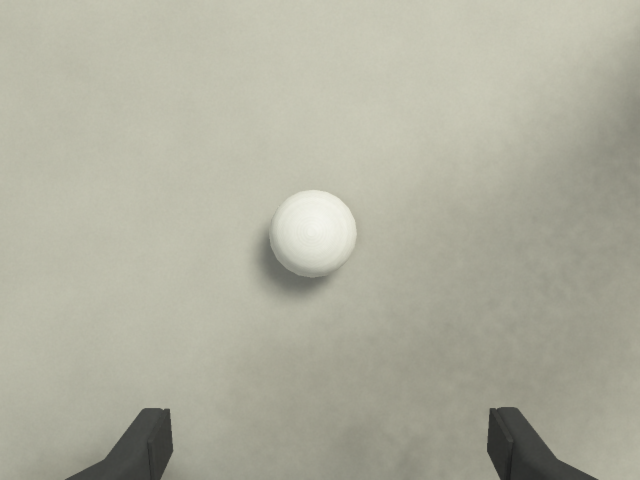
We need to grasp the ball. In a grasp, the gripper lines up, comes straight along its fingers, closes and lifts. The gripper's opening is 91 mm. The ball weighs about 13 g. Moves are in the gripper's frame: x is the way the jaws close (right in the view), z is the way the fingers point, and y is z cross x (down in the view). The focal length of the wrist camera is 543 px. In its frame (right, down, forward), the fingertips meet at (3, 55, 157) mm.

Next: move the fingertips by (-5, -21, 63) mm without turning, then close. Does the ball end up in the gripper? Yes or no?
No

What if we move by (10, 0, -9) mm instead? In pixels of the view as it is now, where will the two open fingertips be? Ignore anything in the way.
(200, 448) and (534, 447)

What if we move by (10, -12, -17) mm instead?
(188, 425) and (550, 424)
